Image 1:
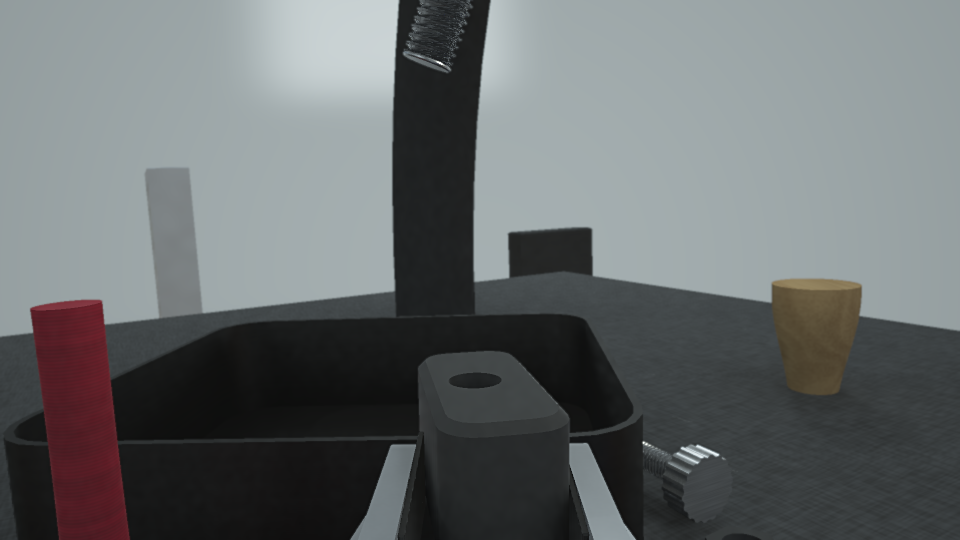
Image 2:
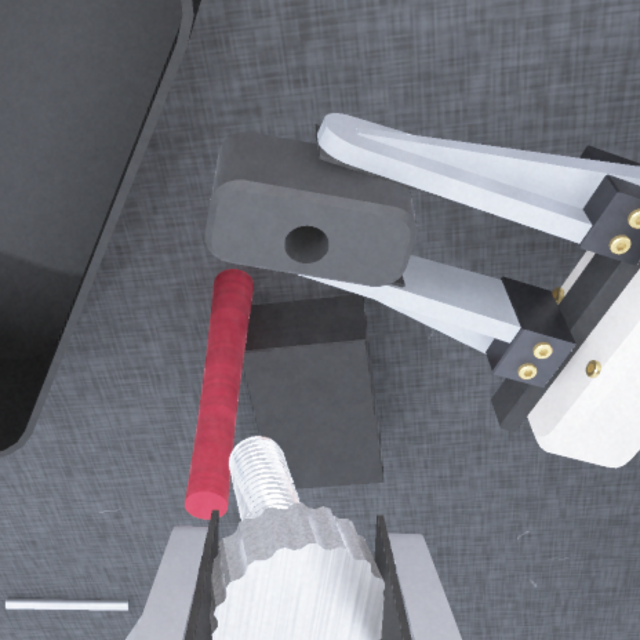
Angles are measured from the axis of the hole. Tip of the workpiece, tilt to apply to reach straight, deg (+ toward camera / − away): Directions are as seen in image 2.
19°
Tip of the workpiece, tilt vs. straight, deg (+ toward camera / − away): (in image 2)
-19°
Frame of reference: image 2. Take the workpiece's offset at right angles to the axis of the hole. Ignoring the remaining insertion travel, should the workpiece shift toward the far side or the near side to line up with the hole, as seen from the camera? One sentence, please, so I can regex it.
It should shift toward the near side.
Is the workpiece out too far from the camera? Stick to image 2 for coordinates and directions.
Yes
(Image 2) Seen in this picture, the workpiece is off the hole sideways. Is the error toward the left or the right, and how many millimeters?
Toward the left, 9 mm
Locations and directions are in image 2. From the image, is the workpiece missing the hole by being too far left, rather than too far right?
Yes
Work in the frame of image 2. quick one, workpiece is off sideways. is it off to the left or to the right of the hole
to the left
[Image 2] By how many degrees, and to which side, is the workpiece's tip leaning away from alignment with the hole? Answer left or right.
11 degrees, left
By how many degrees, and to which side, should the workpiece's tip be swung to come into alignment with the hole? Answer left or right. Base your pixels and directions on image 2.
11 degrees, right
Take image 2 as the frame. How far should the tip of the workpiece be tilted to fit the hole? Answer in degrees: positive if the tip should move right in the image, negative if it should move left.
+11°
